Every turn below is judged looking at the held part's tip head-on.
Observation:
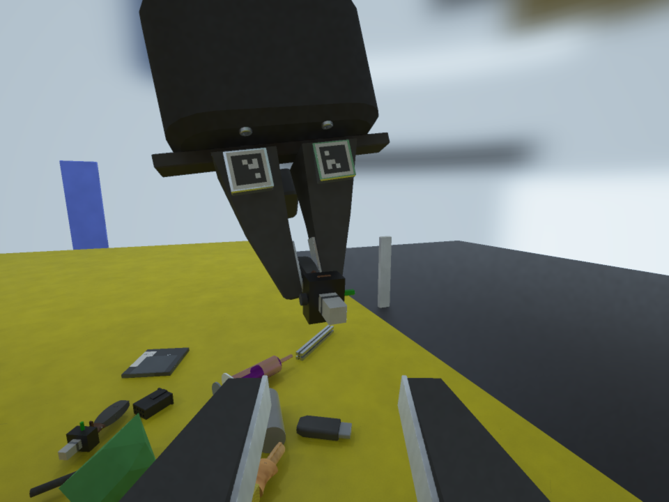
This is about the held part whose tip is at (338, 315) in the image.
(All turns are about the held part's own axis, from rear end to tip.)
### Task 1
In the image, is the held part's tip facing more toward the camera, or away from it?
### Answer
toward
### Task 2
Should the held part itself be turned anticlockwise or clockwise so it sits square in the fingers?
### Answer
anticlockwise
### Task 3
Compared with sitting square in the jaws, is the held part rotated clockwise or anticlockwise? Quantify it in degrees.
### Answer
clockwise, 8 degrees
